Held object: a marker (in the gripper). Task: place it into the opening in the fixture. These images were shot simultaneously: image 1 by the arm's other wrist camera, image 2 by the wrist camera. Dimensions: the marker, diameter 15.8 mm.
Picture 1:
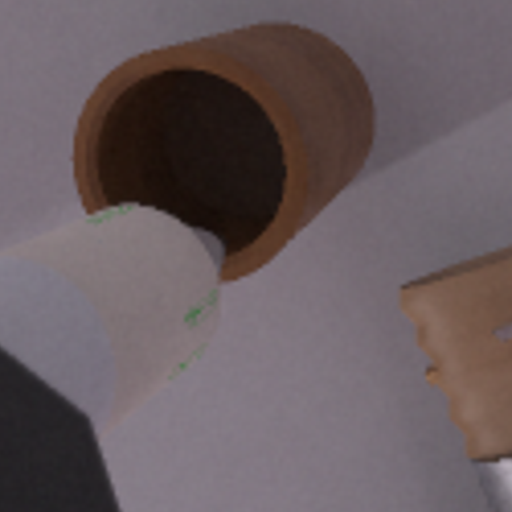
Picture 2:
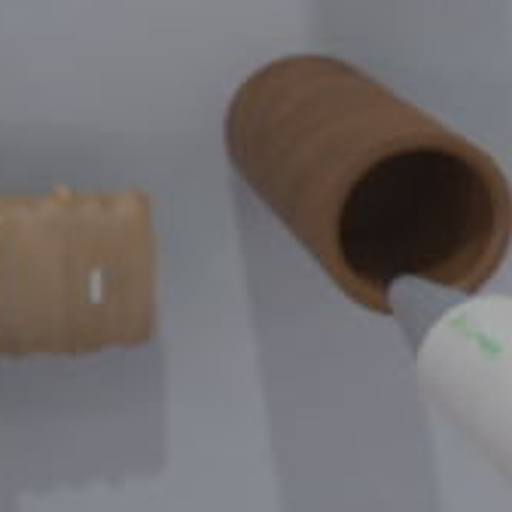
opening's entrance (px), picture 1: [186, 165]
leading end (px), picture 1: [219, 242]
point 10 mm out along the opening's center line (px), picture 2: [444, 246]
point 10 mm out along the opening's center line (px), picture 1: [167, 175]

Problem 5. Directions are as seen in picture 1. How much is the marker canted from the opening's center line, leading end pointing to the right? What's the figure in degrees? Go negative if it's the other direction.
1
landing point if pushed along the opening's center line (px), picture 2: [360, 249]

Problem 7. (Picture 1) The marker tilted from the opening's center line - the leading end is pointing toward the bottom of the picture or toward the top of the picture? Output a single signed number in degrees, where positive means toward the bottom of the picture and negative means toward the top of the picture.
1

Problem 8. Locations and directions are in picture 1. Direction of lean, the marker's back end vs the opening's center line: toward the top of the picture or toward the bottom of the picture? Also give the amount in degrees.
up, 1 degree
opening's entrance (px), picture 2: [421, 226]
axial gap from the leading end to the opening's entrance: 12 mm

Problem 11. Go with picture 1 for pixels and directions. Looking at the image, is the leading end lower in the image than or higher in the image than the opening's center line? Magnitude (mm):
lower, 7 mm

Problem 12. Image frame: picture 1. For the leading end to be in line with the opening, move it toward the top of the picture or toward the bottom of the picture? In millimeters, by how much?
up, 7 mm
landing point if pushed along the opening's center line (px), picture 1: [239, 226]
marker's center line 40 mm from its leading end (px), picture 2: [502, 376]
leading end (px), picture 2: [384, 274]
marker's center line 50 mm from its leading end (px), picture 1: [89, 319]

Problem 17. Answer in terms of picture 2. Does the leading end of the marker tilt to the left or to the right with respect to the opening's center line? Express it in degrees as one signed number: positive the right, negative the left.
-2

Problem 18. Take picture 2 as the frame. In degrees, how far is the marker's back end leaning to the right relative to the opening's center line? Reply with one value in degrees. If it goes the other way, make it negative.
2
